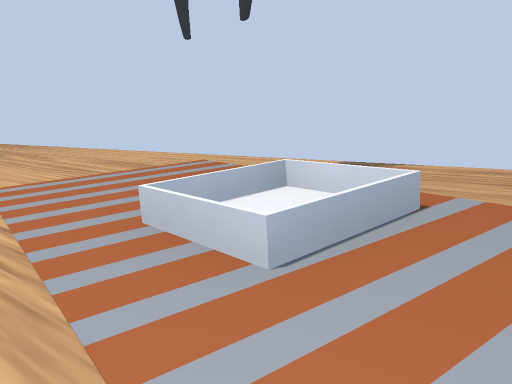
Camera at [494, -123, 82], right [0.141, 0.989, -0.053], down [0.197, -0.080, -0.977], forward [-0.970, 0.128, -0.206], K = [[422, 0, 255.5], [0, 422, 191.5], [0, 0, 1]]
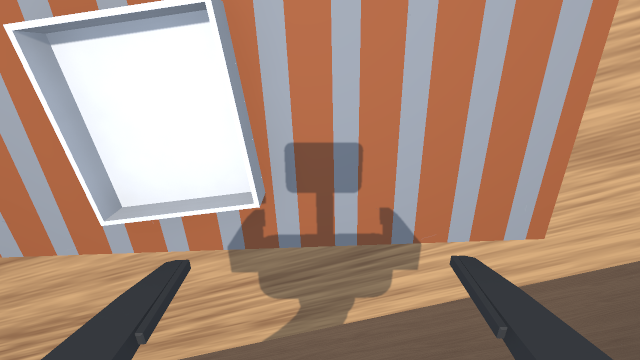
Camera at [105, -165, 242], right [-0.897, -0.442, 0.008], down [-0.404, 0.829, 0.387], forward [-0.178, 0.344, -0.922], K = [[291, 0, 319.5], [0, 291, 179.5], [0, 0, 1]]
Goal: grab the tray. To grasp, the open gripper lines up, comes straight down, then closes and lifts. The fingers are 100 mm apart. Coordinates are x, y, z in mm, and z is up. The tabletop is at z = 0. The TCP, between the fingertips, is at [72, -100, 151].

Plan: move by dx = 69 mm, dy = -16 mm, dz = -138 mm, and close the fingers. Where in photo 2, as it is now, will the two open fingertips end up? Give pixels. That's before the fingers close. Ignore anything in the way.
[181, 98] and [312, 96]

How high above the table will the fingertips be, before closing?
13 mm

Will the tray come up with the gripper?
Yes
